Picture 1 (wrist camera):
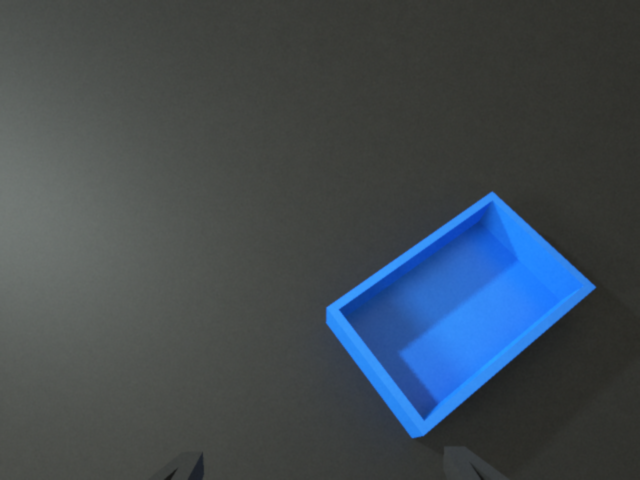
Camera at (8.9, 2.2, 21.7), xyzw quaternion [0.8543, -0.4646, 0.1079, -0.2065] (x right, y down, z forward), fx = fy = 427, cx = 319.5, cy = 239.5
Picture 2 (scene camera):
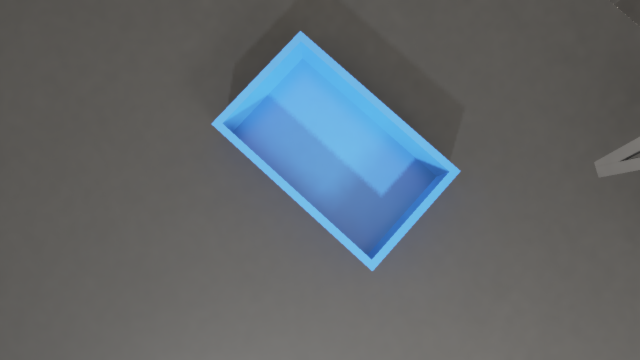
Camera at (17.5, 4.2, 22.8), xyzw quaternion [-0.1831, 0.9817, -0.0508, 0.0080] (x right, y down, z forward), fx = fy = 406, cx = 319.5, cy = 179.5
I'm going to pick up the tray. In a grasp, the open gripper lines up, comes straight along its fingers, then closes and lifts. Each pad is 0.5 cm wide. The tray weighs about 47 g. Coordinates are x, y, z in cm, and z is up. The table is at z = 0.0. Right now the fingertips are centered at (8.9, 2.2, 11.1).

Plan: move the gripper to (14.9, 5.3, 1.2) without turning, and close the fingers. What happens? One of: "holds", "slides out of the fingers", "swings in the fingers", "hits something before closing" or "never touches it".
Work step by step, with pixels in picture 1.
Open fingertips: (283, 308) and (389, 306)
Their height above the table: 1.2 cm
Way in: clear.
The fingers overlap it by 1.7 cm from their tips.
Width at the pads: 1.3 cm
Once gripped, the pads press on it about 20° from head-on.
Weight: about 47 g
Center of mass: (453, 308)
The pads can hold that.
Answer: holds

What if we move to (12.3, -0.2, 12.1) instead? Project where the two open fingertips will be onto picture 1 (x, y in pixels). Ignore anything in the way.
(381, 379) and (626, 374)
